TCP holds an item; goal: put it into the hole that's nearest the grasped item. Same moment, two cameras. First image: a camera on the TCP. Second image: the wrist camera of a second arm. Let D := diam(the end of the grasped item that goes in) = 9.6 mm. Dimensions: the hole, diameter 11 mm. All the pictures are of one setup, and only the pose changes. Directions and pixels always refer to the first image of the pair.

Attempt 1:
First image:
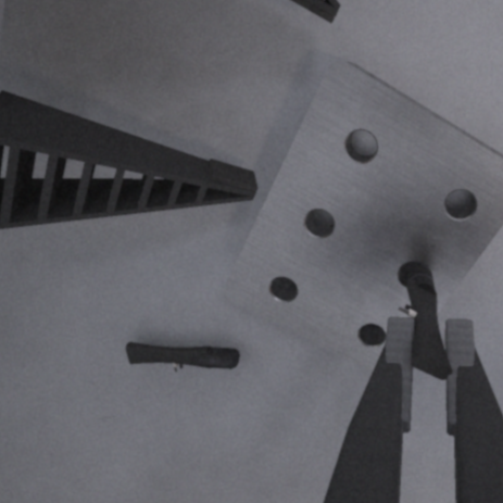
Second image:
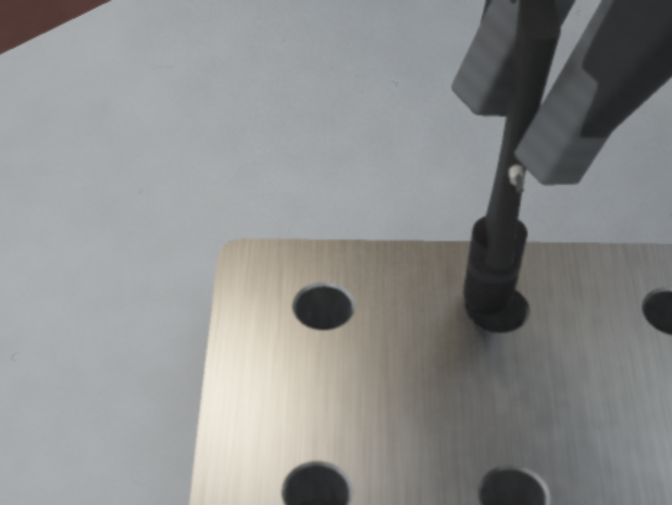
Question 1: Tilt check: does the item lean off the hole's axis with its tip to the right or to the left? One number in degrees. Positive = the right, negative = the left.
-4.2

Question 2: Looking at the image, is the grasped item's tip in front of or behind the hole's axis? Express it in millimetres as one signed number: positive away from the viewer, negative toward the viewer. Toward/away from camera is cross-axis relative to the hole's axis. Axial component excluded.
-0.7

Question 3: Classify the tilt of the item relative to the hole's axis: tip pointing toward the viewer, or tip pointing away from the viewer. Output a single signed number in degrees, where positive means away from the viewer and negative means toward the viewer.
-0.5

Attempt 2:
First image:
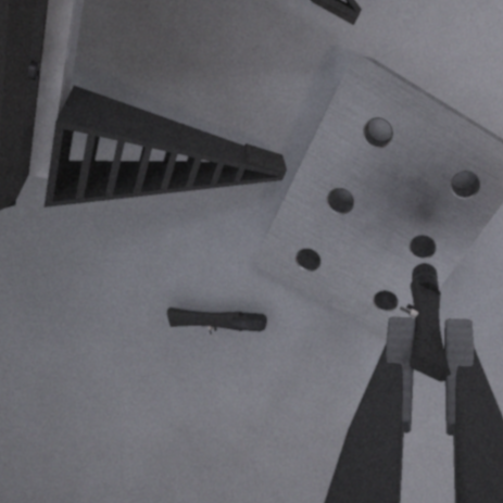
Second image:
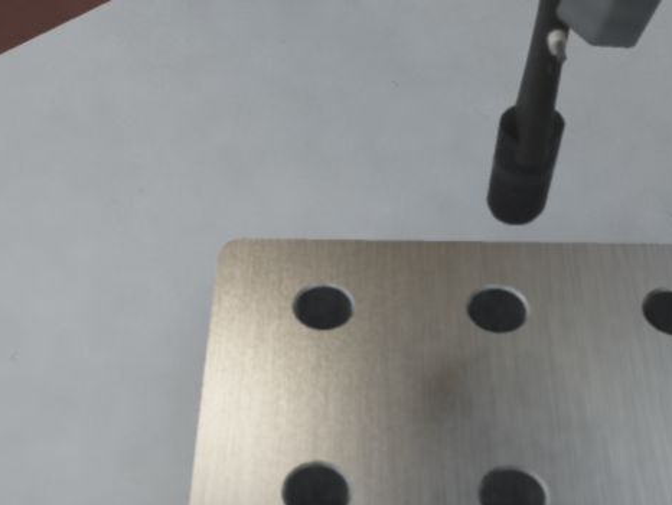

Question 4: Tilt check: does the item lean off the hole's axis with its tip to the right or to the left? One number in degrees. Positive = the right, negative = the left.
-2.8

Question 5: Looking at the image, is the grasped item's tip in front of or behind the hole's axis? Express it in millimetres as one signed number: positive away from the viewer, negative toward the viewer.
-0.9

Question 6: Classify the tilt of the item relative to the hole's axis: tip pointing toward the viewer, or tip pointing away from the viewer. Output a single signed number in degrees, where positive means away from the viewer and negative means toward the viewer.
0.2

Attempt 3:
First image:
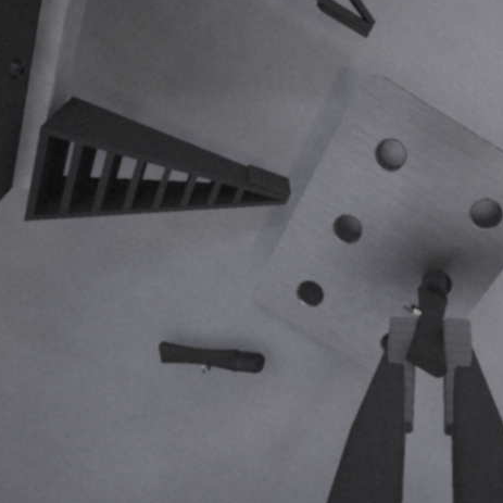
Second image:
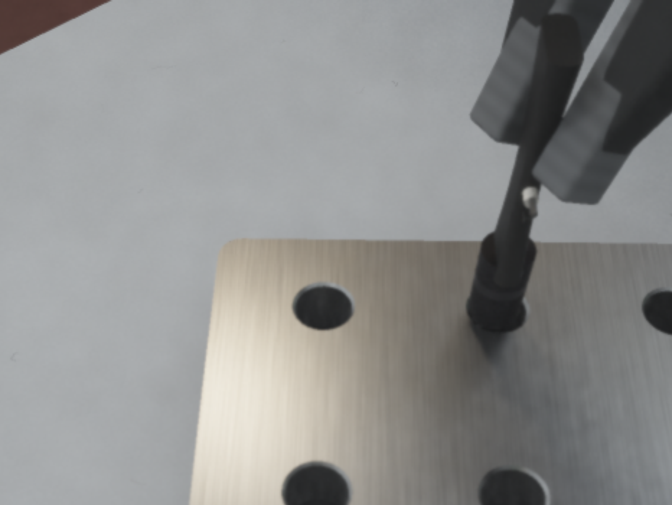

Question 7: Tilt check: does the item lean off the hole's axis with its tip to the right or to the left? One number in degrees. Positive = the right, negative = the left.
-1.2

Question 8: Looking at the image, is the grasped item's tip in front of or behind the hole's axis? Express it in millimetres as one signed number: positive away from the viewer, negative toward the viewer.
-2.0

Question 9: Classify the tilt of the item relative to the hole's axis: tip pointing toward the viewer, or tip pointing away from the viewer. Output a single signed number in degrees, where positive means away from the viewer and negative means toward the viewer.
-0.9

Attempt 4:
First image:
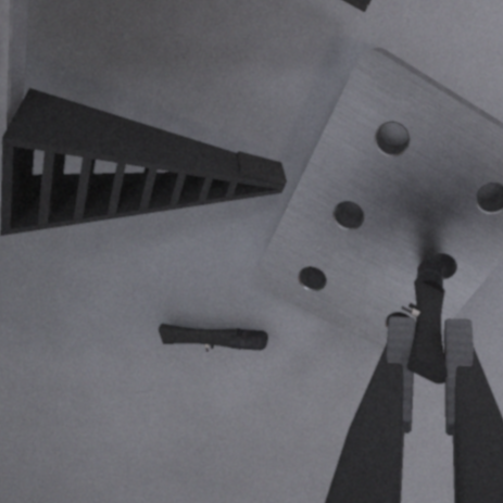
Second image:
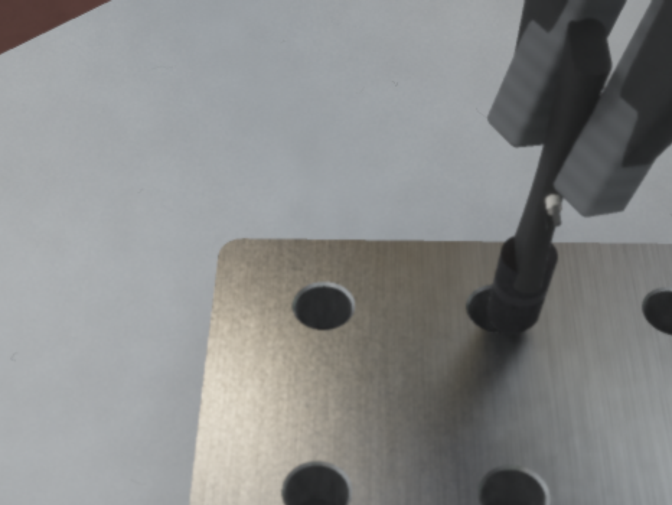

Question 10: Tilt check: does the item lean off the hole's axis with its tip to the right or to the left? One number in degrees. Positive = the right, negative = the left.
0.0

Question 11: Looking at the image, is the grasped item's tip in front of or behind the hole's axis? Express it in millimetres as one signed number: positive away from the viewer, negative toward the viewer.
-0.7

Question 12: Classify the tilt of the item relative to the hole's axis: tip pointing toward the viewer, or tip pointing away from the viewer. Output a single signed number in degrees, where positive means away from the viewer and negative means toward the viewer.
0.0

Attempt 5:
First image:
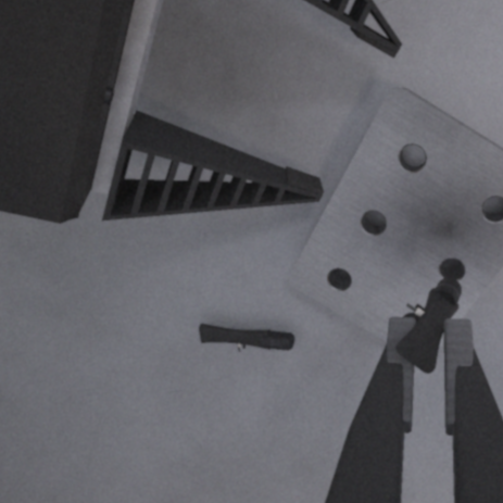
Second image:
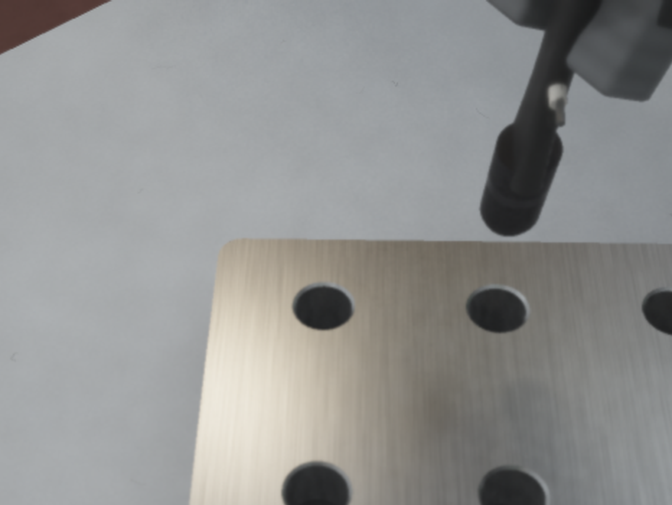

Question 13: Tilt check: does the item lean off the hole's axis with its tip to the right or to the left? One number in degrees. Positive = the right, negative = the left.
9.5

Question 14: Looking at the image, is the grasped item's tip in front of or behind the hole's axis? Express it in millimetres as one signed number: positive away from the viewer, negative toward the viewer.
-4.0

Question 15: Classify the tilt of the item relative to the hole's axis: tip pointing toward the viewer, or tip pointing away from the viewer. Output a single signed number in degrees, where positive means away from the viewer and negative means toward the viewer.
6.3

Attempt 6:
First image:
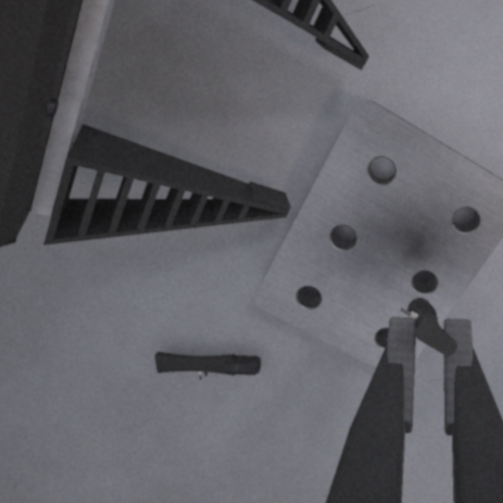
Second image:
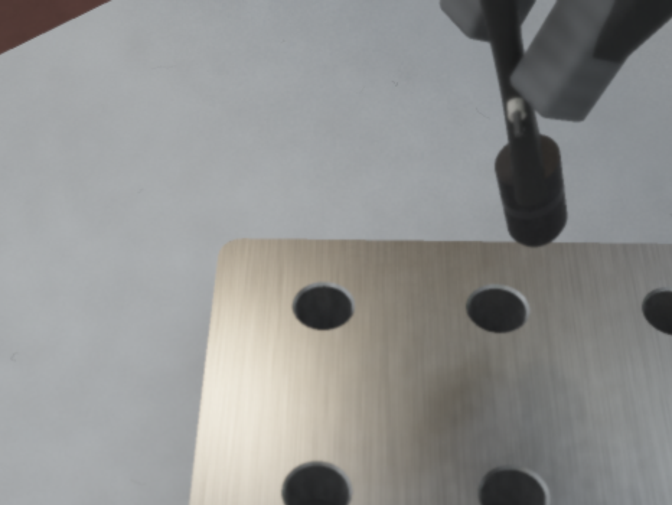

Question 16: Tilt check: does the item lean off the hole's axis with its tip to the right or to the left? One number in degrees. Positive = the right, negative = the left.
-4.7

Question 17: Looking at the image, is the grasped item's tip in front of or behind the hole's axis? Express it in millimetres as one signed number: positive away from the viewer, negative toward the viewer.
1.1

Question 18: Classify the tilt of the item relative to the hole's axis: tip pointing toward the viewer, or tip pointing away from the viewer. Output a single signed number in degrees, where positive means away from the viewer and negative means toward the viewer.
19.7
